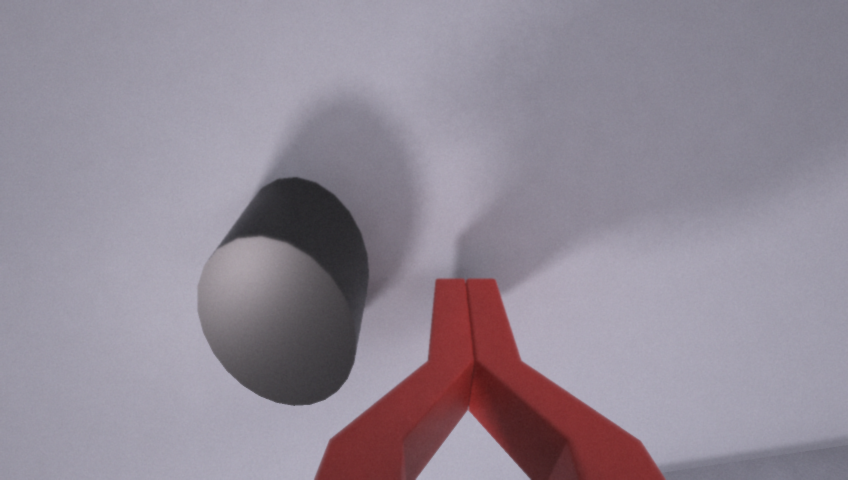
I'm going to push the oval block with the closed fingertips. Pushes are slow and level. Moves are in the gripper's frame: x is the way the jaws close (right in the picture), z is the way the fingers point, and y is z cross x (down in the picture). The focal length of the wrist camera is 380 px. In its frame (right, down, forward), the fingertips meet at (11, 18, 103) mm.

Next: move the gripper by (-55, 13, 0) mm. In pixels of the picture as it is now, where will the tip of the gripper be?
(272, 337)

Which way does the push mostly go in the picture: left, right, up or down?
left

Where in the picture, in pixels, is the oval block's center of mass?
(295, 300)

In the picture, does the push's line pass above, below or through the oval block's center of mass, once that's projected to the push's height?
Below it

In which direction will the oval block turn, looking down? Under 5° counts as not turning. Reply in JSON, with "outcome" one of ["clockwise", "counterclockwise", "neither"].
{"outcome": "clockwise"}

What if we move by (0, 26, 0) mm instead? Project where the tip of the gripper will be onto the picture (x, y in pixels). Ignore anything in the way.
(457, 363)

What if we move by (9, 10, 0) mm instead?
(492, 330)
